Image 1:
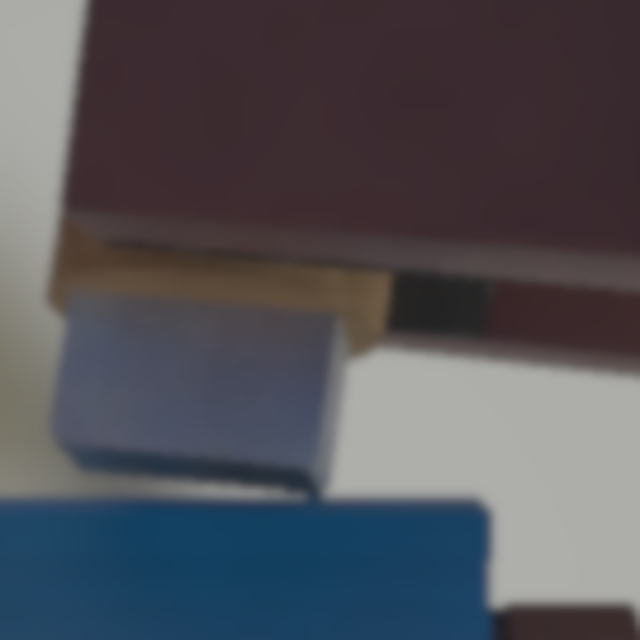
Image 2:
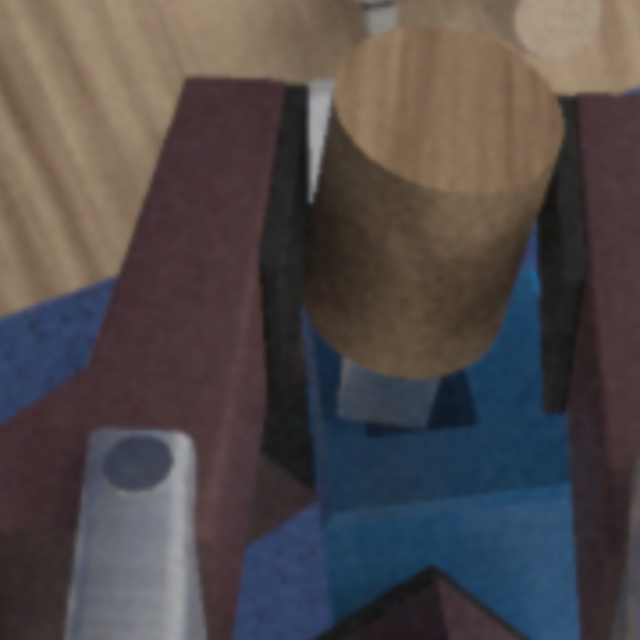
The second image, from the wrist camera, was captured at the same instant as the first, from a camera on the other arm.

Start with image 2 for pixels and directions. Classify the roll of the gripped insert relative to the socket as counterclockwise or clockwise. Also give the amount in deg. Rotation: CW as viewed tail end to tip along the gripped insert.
Clockwise, 9.3°
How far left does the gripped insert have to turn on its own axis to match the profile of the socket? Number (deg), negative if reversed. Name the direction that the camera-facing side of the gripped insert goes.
-9.3
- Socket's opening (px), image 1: (175, 498)
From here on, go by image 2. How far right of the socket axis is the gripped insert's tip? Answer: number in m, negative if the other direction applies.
-0.0024
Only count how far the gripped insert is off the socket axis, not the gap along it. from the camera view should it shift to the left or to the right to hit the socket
to the right
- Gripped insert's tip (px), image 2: (384, 358)
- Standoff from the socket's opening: 0.0018 m
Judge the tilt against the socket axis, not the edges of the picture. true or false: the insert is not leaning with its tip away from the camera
false
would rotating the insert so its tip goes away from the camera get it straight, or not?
no
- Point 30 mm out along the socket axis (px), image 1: (174, 37)
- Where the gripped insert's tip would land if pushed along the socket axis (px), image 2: (385, 372)
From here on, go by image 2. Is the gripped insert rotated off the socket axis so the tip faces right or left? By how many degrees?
Left, 11.8°
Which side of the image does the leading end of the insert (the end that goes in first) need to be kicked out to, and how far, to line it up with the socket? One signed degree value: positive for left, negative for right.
-11.8°
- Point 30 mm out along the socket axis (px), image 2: (399, 107)
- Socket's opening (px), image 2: (409, 362)
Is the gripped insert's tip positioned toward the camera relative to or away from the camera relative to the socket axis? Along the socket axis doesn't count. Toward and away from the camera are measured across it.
Toward
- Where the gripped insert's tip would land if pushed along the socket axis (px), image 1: (190, 498)
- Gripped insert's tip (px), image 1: (190, 469)
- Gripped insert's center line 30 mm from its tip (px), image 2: (444, 126)
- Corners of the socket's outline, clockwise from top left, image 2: (346, 305), (447, 294), (479, 424), (366, 438)
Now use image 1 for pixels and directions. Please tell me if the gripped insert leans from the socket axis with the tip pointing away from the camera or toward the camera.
Toward
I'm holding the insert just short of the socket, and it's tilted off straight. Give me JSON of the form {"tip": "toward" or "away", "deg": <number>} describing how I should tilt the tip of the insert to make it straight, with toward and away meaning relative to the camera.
{"tip": "away", "deg": 11.0}
